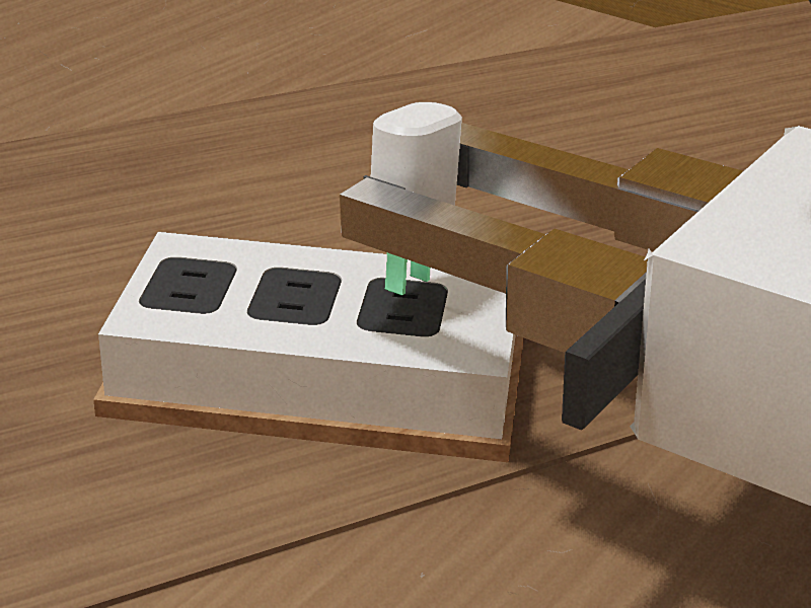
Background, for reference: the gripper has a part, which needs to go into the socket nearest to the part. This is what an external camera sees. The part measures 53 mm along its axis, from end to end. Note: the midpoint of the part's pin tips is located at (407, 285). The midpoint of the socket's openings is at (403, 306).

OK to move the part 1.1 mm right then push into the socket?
Not yet. That move goes the wrong way. Swing the part's rear end 7° to the near side, pivoting on its tip. Twist it 28° counterclockwise, as seen from its rear end. Move the part 1.1 mm left. Then push it straight in.
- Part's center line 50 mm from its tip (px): (417, 124)
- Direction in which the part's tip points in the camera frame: [-0.06, 0.90, 0.43]
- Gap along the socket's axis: 7.4 mm
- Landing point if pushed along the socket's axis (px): (406, 306)
